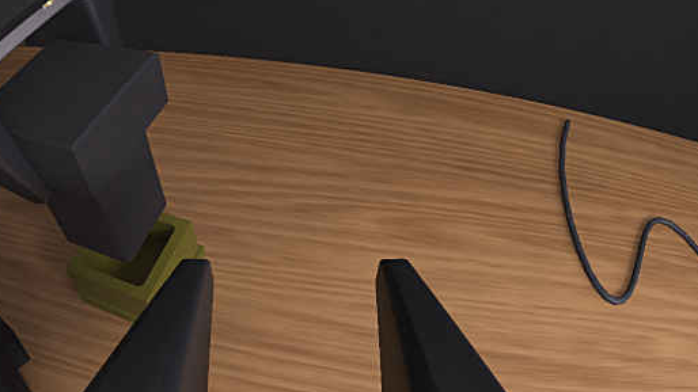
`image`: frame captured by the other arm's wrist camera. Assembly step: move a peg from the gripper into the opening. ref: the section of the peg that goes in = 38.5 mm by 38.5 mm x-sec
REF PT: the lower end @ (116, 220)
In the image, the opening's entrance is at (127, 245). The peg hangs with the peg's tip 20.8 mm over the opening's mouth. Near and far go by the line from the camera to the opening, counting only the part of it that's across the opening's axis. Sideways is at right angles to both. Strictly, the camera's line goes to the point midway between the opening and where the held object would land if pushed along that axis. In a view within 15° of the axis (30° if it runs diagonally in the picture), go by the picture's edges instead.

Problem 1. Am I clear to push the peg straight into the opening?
Yes. It's lined up and straight, so slide it straight in.

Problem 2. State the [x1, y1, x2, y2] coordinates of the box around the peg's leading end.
[64, 182, 168, 264]

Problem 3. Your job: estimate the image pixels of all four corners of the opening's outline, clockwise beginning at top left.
(115, 207), (177, 226), (141, 288), (78, 263)

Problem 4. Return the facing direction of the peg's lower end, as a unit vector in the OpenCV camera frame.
[-0.01, 0.63, 0.78]

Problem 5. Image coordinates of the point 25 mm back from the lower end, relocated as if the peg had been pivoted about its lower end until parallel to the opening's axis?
(101, 186)

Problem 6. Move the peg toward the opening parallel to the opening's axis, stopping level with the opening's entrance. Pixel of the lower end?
(127, 245)
